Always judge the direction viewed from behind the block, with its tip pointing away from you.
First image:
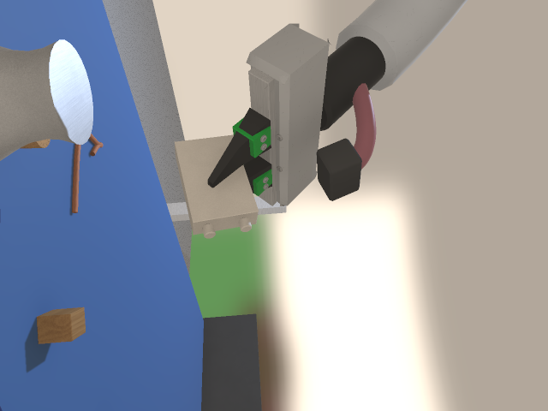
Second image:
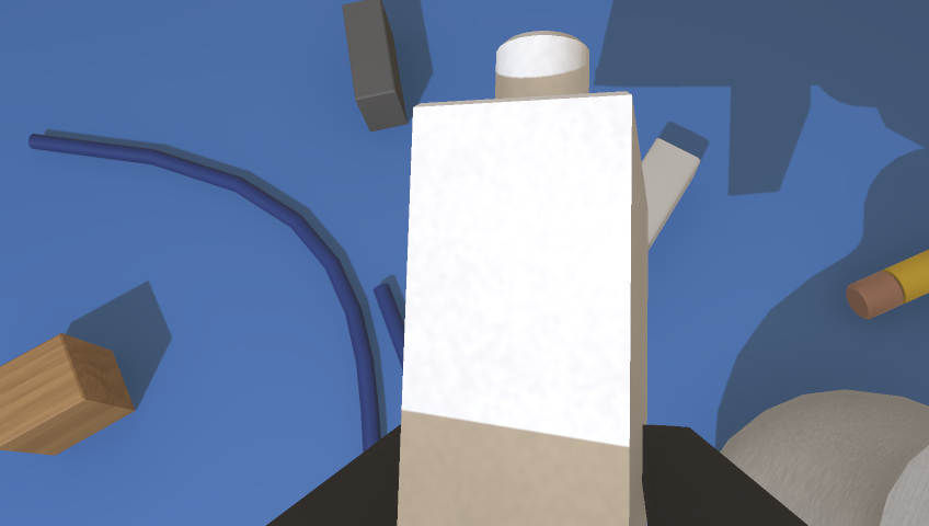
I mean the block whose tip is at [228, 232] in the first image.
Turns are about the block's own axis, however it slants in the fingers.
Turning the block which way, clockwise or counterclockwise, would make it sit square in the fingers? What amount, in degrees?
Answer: 9° clockwise
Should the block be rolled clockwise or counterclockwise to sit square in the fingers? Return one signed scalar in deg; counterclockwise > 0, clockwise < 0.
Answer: -9
